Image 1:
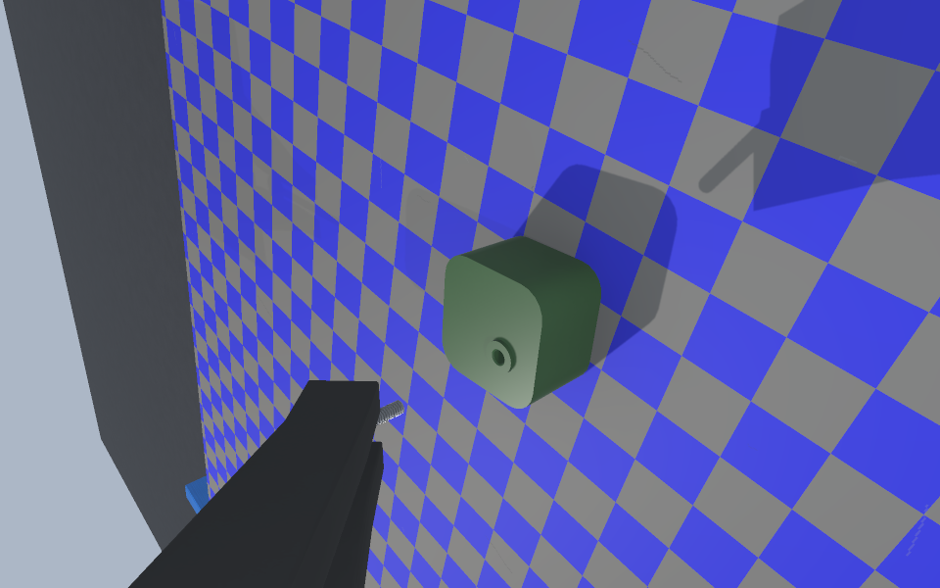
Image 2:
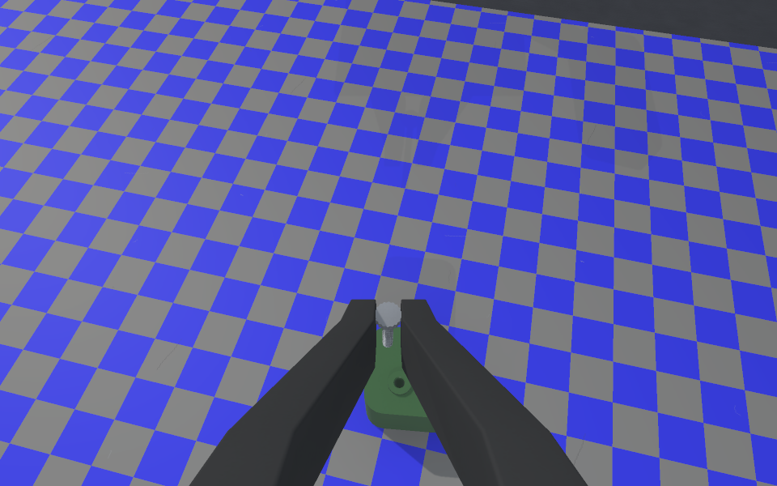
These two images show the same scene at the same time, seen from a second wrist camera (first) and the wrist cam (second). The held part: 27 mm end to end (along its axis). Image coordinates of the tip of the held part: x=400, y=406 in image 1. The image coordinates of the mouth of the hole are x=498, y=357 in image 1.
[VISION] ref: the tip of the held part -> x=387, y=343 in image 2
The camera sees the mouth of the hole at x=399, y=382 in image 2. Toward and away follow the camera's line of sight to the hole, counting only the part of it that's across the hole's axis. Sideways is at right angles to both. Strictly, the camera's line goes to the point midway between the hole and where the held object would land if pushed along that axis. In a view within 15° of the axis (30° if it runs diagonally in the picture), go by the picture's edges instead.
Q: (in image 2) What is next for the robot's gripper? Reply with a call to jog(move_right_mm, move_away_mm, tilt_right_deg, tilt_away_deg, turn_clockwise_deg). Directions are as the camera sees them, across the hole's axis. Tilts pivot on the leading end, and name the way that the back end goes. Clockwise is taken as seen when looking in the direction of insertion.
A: jog(5.3, -5.3, 0, 0, 0)
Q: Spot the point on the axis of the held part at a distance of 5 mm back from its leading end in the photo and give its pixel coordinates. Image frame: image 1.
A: x=385, y=413
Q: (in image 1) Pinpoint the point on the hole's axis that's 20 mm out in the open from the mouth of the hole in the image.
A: x=447, y=382
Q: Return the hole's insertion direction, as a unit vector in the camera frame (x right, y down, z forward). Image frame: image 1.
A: [0.73, -0.27, 0.63]
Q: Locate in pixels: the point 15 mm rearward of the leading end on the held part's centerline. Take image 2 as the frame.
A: x=387, y=327
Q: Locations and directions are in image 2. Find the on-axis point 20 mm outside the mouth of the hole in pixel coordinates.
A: x=400, y=367
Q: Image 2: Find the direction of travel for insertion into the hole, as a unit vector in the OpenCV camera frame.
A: [0.00, 0.53, 0.85]
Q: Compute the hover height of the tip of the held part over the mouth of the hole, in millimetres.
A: 32.1
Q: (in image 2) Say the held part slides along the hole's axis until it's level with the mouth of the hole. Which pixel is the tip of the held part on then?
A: x=387, y=370
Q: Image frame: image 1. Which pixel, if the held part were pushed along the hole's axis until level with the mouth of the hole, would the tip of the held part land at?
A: x=484, y=365
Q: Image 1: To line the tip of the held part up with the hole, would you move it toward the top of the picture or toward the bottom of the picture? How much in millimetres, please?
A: 0.5 mm up
